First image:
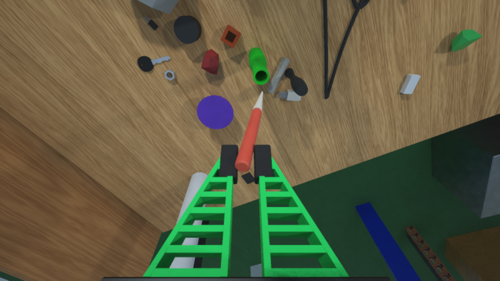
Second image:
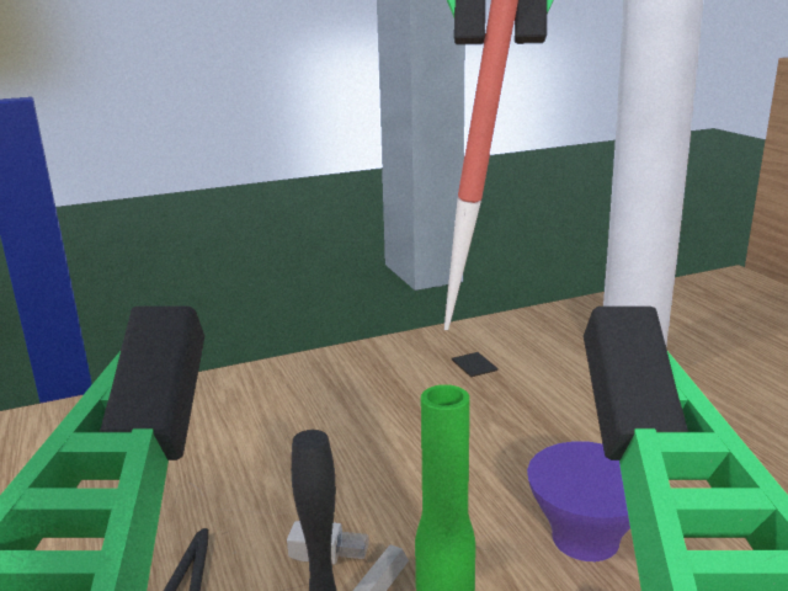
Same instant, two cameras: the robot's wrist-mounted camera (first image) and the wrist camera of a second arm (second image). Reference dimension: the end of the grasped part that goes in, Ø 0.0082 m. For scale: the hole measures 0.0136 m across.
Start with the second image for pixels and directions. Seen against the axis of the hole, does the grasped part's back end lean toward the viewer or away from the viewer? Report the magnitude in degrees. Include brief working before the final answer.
If it were straight, the grasped part would be seen about 65° from end-on
It's seen about 65° from end-on
Its back end leans 65 - 65 = 0°
Answer: 0°
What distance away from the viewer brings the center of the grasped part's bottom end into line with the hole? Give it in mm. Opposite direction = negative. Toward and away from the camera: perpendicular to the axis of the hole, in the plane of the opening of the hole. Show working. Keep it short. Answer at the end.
The second image: leading end at (446,329), hole at (445,396)
The first image: leading end at (262,92), hole at (261,76)
Let g be the gap along the axis, d the offset away from the second image's camera, and s the offset to the right in the second image
s ≈ 0.4 mm
In the second image it looks 24.8 mm out along the axis: 0.86 g + 0.51 d = 24.8
In the first image it looks 15.0 mm out along the axis: 0.26 g + 0.94 d - 0.23 s = 15.0
Solving: g = 23.1 mm, d = 9.7 mm
Answer: -9.7
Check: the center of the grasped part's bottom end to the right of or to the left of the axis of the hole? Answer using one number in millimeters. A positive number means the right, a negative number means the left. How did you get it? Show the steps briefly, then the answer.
Leading end at (446,329), hole at (445,396)
Gap along the axis ≈ 23.0 mm
Pushed straight in, it lands at (446,383)
Its miss has a component of 1.0 px to the right
Scale that way ≈ 2.64 px/mm
Offset = 1.0 / 2.64 = 0.4 mm
Answer: +0.4
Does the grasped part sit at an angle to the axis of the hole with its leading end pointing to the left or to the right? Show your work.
Leading end at (446,329)
50 mm back along its center line: (468,201)
If it were straight, that would be at (446,199)
The difference has a component of 22.7 px to the right
At about 2.89 px/mm, that's 22.7 / 2.89 = 7.9 mm
Its back end leans asin(7.9 / 50) = 9° that way, so its leading end points to the left
Answer: Left
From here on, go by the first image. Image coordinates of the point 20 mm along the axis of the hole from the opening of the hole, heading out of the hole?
(262,82)
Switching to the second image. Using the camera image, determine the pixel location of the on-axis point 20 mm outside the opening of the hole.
(445,348)
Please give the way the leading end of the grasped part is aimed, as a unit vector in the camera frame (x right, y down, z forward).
[-0.13, 0.91, 0.40]
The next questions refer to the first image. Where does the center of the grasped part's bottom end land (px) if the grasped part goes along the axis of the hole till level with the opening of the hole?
(260,85)
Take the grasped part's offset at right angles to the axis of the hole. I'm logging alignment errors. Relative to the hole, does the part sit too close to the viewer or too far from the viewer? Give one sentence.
It sits too far from the viewer.
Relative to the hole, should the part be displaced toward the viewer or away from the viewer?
Toward the viewer
